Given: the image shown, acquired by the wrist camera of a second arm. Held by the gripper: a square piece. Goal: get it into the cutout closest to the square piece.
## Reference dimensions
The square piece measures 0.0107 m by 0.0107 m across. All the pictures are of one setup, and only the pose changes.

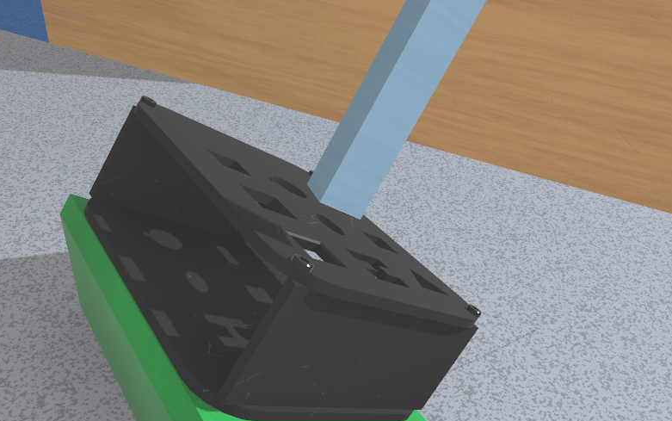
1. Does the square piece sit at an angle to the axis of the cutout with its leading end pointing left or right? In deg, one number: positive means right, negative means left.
2
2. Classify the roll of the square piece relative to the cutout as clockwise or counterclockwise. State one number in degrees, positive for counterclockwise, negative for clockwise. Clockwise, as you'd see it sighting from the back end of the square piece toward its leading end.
-18
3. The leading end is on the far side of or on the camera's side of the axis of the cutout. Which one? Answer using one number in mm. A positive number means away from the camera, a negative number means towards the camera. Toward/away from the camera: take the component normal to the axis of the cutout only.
-5
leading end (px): (333, 201)
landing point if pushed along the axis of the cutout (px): (305, 248)
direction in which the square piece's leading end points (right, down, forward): [-0.49, 0.83, 0.26]

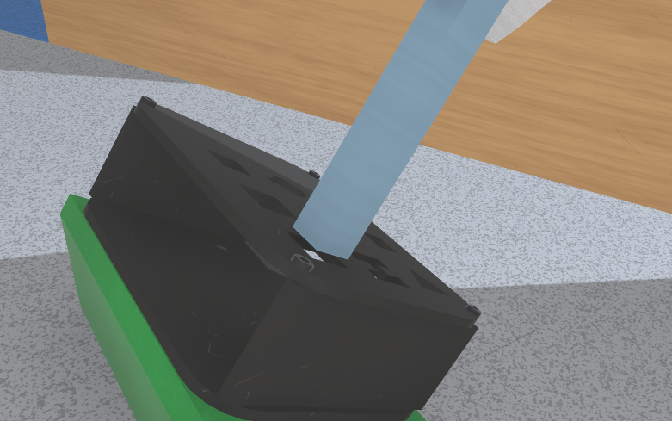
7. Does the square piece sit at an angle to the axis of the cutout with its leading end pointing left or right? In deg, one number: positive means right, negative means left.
0
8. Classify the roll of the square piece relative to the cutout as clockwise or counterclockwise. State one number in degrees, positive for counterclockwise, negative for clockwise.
0
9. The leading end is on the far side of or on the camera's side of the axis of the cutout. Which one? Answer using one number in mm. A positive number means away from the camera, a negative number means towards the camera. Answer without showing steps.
0
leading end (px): (320, 243)
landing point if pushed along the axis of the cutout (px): (316, 249)
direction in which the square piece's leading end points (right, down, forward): [-0.52, 0.83, 0.21]

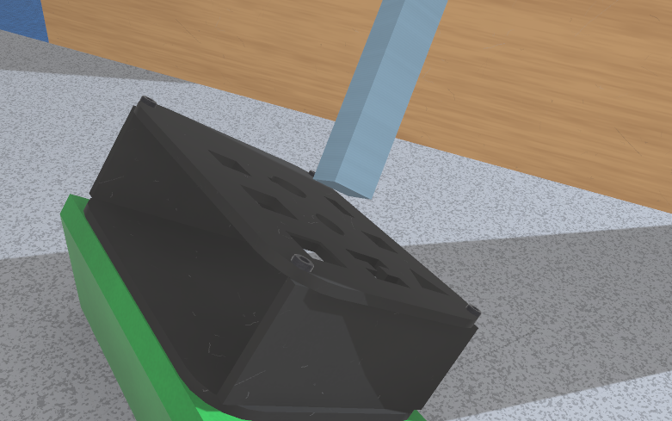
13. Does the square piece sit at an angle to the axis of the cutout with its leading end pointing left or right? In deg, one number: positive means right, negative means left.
10
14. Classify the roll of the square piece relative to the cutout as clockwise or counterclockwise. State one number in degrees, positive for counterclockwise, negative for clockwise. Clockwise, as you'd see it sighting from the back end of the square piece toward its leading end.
-16
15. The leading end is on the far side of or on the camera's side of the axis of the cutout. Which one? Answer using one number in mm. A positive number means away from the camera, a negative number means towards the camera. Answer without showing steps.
3
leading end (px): (341, 189)
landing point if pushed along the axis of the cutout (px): (309, 242)
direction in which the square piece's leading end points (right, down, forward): [-0.36, 0.93, -0.05]

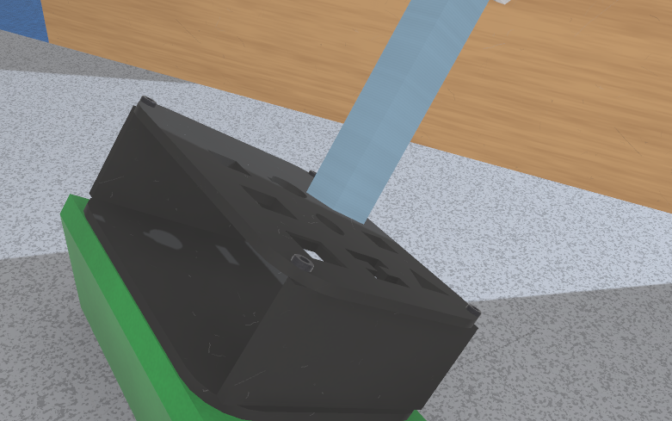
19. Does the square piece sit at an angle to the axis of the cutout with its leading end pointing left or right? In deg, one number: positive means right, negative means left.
2
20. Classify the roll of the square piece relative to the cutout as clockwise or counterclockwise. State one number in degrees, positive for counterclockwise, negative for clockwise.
-2
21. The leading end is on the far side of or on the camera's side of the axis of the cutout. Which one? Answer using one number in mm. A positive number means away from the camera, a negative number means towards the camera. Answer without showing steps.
-1
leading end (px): (335, 208)
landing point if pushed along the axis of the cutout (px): (311, 247)
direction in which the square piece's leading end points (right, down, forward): [-0.49, 0.87, 0.10]

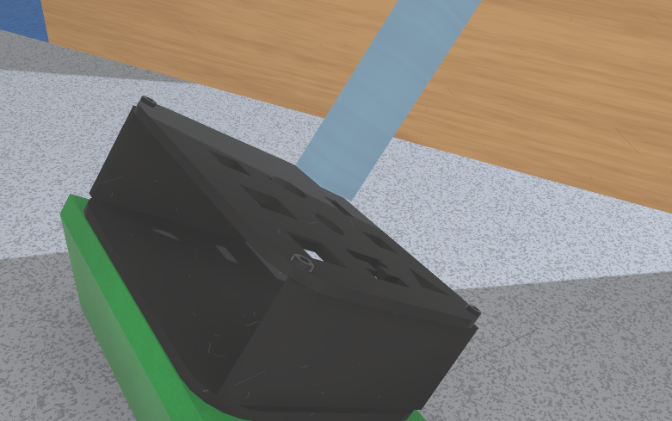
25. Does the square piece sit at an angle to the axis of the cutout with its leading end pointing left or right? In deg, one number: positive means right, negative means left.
-2
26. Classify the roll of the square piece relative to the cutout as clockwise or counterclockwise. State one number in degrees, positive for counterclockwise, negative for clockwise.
2
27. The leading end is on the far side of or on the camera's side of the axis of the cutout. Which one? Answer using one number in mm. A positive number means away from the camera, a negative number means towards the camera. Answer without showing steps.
0
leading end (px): (323, 183)
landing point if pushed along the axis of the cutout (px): (292, 235)
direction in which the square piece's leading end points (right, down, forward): [-0.55, 0.82, 0.18]

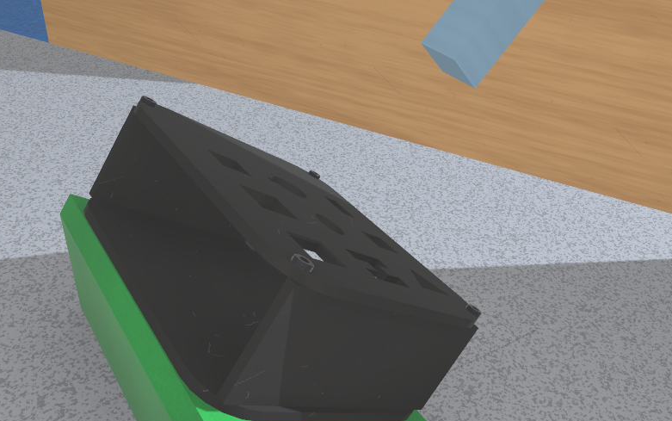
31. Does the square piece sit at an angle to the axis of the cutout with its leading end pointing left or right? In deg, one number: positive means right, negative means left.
-6
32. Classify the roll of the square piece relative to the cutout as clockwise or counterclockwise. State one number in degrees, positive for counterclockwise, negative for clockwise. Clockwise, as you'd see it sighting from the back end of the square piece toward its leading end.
0
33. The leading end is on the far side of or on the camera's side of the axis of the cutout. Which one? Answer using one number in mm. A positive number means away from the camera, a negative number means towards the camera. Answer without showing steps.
-3
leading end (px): (448, 65)
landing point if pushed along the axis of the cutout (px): (327, 260)
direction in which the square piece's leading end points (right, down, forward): [-0.62, 0.78, 0.09]
